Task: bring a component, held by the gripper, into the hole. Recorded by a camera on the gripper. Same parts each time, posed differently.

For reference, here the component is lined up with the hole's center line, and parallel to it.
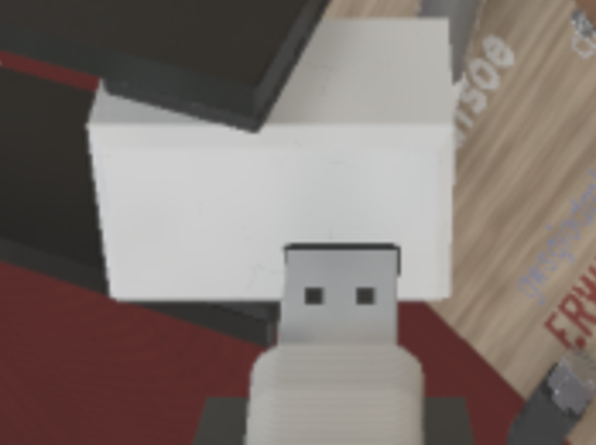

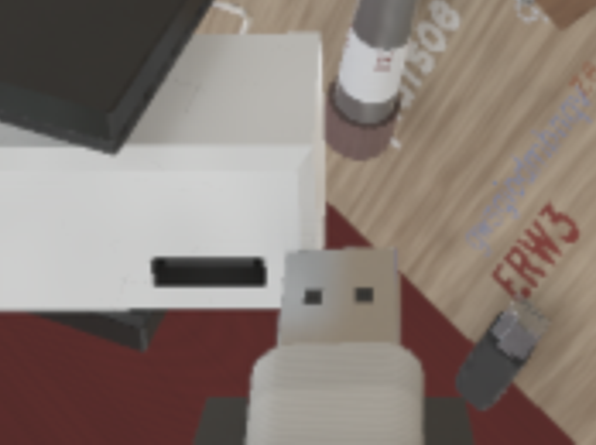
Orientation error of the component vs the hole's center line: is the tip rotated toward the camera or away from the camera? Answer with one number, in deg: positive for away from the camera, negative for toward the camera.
3
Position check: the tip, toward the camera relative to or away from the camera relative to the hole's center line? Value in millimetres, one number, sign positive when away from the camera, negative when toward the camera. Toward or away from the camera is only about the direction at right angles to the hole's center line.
-4.2
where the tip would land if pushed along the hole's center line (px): [342, 256]

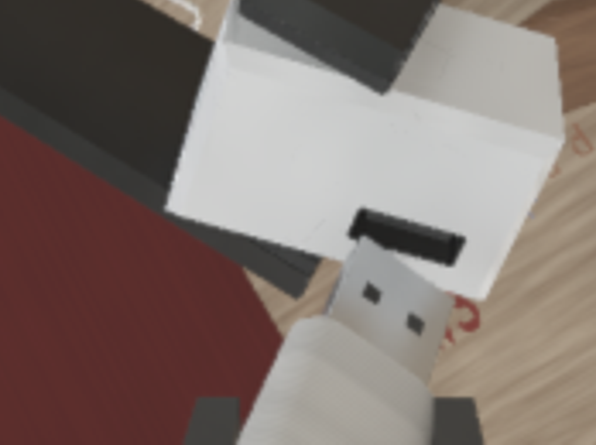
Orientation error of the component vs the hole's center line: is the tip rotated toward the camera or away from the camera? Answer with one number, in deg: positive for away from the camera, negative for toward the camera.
4
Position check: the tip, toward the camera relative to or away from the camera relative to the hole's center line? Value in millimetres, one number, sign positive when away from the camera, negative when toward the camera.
1.6
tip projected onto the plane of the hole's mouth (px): [402, 247]

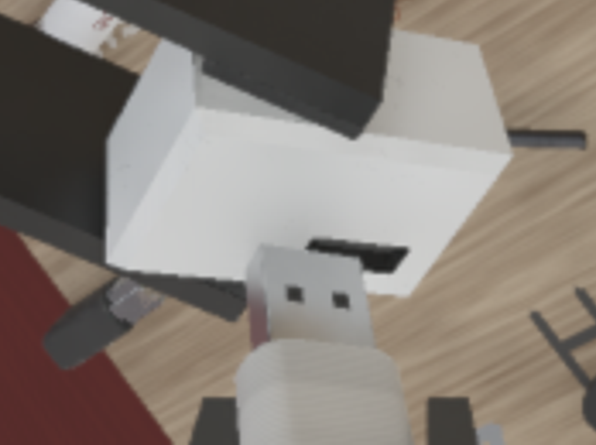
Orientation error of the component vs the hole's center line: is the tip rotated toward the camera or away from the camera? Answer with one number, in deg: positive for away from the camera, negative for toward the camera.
7
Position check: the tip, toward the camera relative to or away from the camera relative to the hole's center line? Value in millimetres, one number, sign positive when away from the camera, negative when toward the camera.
-5.8
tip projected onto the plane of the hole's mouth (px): [299, 237]

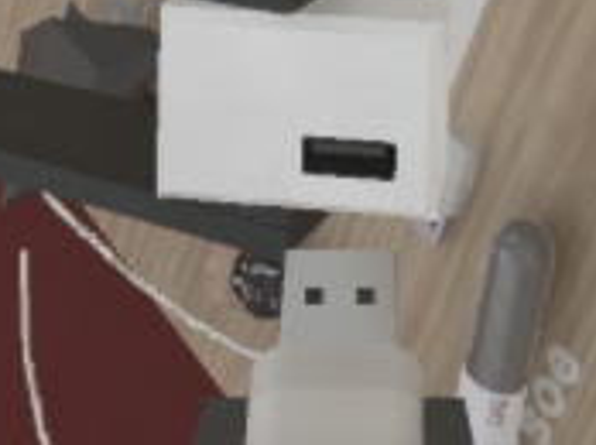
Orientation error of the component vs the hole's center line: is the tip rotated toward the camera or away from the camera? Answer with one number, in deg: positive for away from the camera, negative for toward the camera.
-21
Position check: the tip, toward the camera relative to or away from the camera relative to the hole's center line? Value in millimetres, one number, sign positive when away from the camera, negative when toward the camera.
-1.9
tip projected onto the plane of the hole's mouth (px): [373, 152]
